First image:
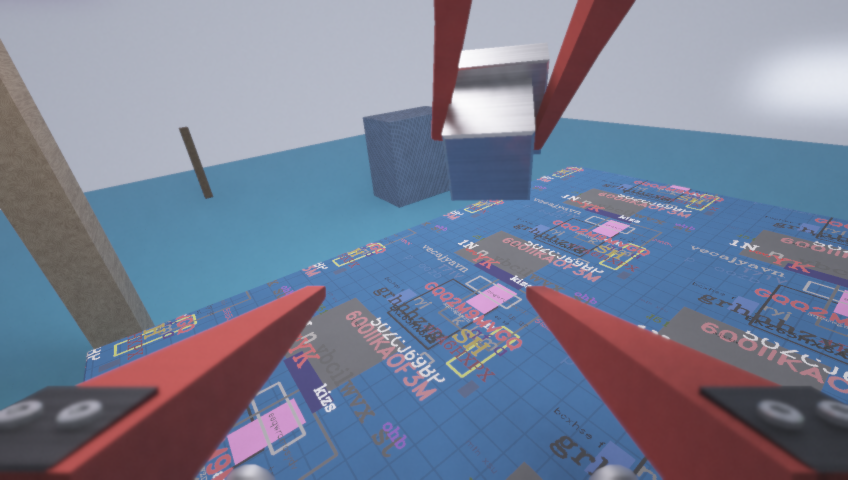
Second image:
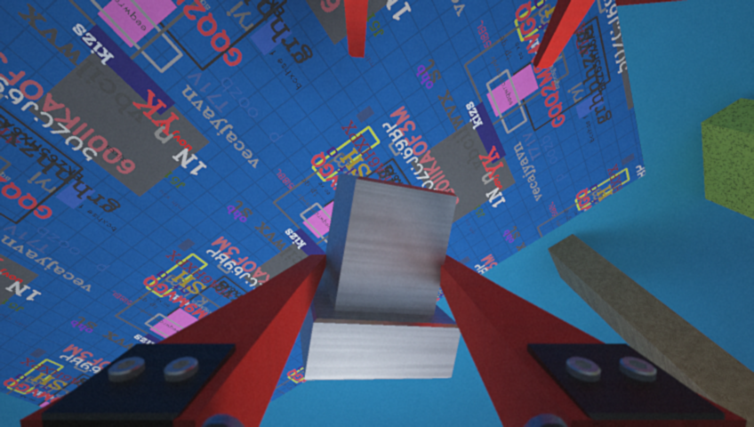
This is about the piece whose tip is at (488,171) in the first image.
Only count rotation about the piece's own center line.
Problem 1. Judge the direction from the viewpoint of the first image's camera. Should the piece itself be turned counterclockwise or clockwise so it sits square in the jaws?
clockwise
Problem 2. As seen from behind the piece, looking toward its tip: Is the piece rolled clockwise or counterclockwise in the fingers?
clockwise
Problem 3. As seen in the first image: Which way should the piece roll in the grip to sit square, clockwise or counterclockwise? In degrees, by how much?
clockwise, 16°
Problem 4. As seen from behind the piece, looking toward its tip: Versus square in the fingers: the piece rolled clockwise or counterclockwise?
clockwise
